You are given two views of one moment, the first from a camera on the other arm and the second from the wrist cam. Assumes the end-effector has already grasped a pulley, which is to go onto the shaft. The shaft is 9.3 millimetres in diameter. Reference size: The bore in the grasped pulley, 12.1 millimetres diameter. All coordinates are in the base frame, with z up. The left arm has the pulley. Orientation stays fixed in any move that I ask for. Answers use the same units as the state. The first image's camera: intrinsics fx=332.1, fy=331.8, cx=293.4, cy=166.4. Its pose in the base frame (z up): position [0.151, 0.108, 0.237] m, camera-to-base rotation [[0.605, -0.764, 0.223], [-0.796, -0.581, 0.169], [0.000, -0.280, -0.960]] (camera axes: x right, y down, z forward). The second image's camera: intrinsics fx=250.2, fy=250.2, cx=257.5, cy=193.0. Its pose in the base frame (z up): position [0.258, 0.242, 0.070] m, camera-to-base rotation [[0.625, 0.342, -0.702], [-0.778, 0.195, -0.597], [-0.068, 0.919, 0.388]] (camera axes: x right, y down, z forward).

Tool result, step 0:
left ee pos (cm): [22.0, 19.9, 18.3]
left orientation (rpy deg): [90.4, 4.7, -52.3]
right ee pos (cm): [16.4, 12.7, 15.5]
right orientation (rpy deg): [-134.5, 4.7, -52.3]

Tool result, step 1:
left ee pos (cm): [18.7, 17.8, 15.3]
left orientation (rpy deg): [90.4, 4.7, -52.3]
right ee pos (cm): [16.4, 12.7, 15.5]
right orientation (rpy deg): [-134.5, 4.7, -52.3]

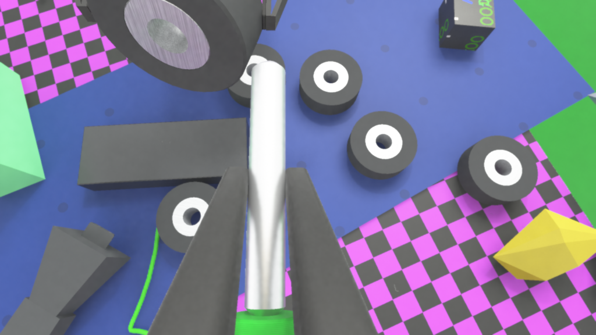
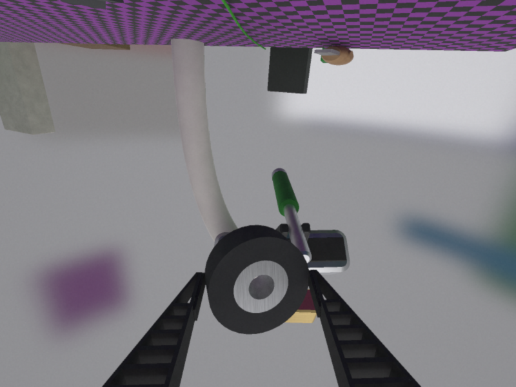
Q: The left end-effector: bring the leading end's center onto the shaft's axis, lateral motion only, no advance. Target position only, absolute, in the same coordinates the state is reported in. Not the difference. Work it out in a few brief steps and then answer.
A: Now at [18.7, 17.8, 15.3]
Move by [1.8, -2.3, 0.1]
x: 18.7 + 1.8 = 20.5
y: 17.8 - 2.3 = 15.5
z: 15.3 + 0.1 = 15.4
Answer: [20.5, 15.5, 15.4]
